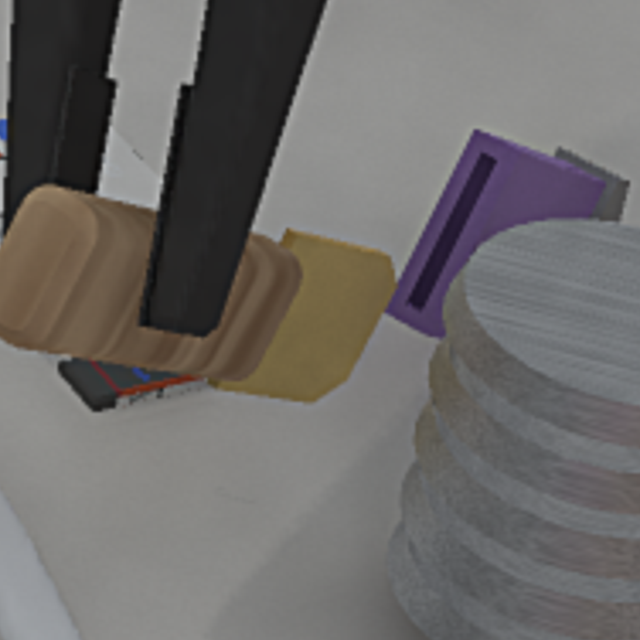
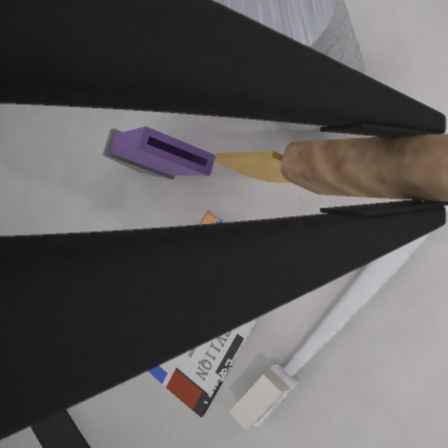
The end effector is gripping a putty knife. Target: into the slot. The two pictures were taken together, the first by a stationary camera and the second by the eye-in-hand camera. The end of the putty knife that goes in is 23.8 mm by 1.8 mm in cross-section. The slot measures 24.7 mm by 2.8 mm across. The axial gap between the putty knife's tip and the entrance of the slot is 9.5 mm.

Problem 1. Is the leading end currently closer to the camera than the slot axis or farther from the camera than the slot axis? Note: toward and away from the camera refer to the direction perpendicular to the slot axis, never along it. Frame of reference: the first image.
Farther

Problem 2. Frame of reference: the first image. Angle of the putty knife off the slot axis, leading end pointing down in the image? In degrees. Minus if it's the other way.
-0.9

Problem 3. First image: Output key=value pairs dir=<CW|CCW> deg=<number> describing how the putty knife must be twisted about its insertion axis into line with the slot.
dir=CCW deg=2.1

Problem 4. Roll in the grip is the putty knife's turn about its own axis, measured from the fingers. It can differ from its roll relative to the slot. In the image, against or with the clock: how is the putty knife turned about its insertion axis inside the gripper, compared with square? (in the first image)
with the clock

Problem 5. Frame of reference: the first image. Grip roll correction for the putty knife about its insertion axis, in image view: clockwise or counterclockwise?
counterclockwise
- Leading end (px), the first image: (369,331)
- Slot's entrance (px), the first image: (451,232)
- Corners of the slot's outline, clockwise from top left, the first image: (481,151), (498,160), (421,312), (405,303)
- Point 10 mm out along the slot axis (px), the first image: (424,224)
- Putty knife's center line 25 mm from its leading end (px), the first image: (294,317)
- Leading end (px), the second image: (231,168)
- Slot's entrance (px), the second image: (178,152)
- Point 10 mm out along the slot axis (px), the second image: (190,151)
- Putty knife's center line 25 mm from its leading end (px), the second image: (274,168)
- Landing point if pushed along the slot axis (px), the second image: (217,168)
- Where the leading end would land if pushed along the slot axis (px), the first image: (396,337)
